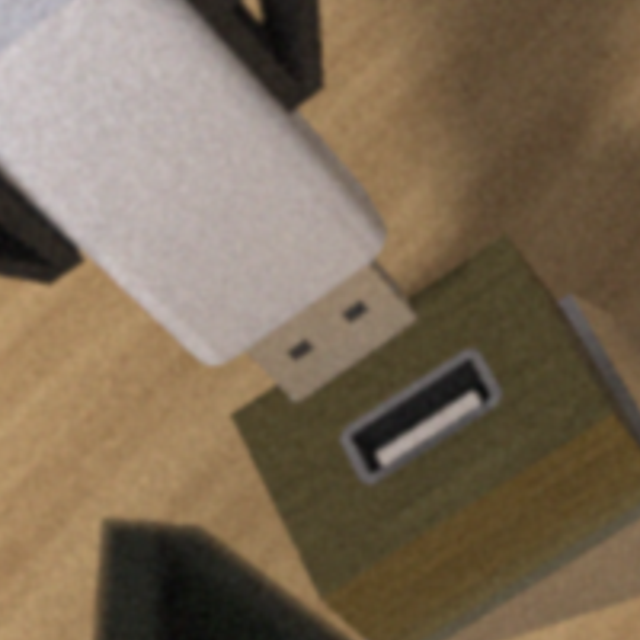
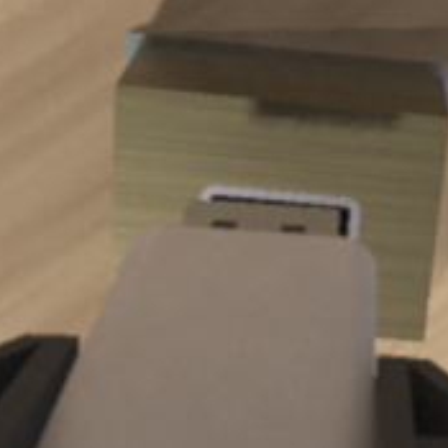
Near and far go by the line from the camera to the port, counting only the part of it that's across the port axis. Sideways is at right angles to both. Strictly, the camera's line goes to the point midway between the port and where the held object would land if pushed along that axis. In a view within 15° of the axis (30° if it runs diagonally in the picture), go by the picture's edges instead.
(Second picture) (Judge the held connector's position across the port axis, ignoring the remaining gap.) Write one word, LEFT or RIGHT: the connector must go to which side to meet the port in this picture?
RIGHT
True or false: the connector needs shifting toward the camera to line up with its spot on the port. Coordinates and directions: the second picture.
False
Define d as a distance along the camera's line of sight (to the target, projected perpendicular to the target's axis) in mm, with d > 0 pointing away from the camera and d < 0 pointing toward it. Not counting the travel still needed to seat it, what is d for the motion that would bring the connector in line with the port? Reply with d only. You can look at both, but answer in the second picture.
3.0
